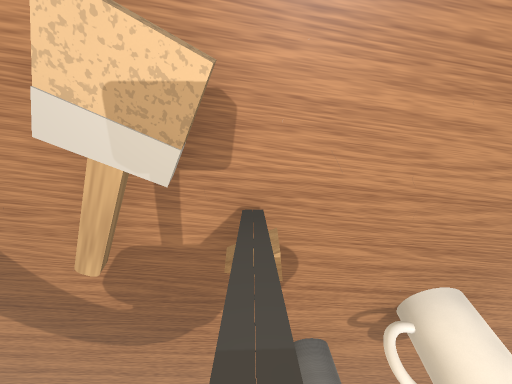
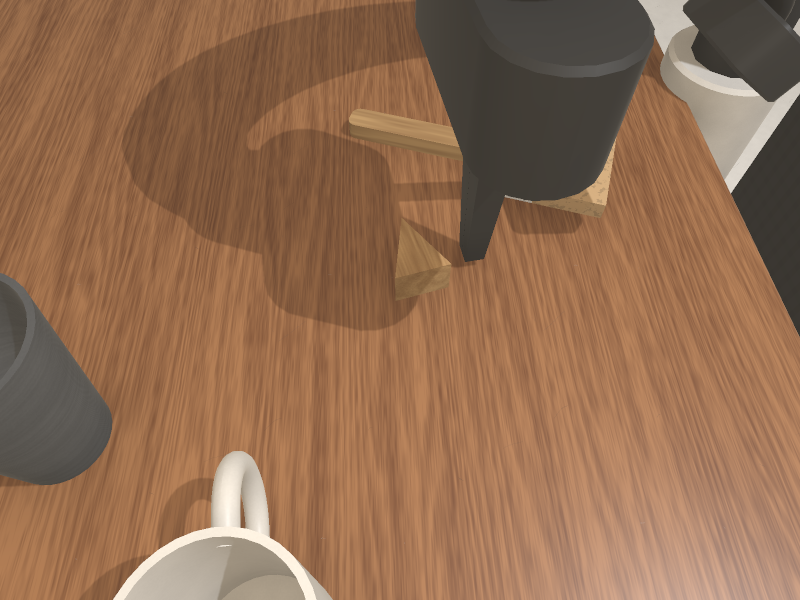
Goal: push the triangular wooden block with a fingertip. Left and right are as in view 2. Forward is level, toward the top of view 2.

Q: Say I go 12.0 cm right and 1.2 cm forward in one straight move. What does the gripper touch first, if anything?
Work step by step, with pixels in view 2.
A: Path of the gripper's tip: (471, 253) to (662, 237)
Height above the table: 0.6 cm to 0.5 cm
Nothing is in the way.
Answer: Nothing
